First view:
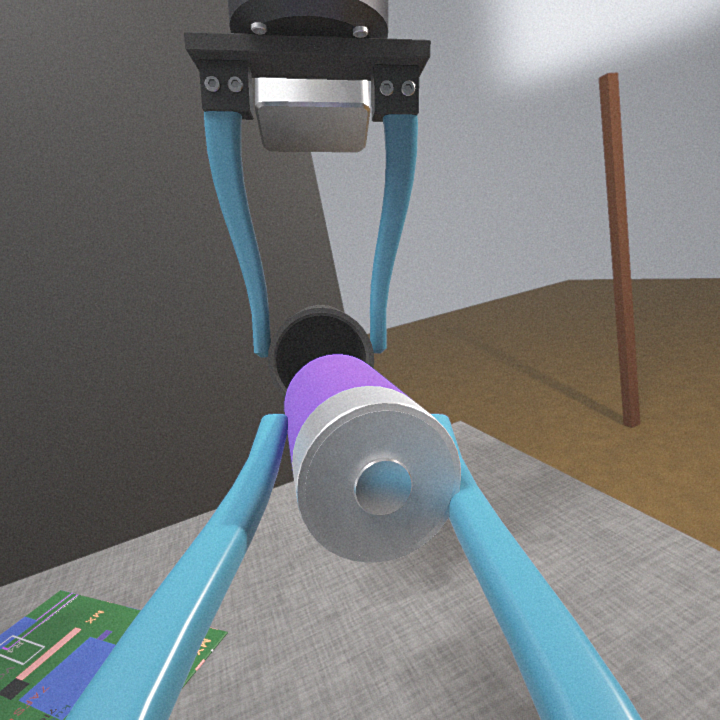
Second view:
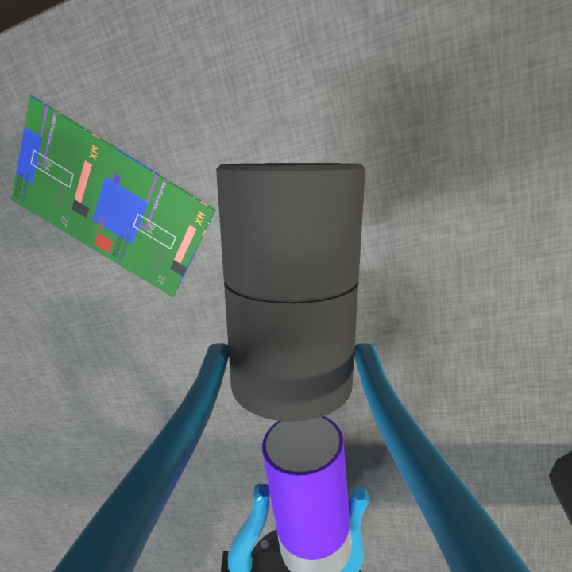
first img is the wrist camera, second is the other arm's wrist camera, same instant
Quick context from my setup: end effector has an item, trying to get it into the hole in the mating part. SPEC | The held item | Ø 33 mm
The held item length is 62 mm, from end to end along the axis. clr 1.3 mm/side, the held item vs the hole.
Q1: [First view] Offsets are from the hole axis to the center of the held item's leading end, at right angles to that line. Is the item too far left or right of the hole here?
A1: right
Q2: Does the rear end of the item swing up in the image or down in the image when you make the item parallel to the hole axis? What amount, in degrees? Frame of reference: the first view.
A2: up, 1.7°
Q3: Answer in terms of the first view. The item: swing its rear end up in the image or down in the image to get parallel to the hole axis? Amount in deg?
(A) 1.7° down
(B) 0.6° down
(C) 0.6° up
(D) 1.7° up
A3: D
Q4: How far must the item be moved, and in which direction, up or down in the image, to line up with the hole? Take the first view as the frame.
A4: 9.5 mm up
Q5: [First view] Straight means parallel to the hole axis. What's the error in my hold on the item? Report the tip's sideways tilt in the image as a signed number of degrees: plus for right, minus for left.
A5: -6.3°
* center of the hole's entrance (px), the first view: (321, 361)
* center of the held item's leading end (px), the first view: (336, 404)
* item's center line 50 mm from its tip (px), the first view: (369, 463)
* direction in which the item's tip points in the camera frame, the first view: [-0.21, -0.15, 0.97]
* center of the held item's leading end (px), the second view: (302, 440)
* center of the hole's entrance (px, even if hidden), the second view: (291, 380)
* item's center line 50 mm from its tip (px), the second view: (313, 526)
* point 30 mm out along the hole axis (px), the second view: (292, 449)
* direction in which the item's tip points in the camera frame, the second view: [-0.11, -0.93, -0.35]
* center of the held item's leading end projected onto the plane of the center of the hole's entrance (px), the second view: (302, 365)
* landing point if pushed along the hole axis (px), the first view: (332, 384)
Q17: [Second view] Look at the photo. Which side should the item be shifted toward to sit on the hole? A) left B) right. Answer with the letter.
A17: A
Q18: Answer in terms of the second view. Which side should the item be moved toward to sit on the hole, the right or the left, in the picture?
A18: left
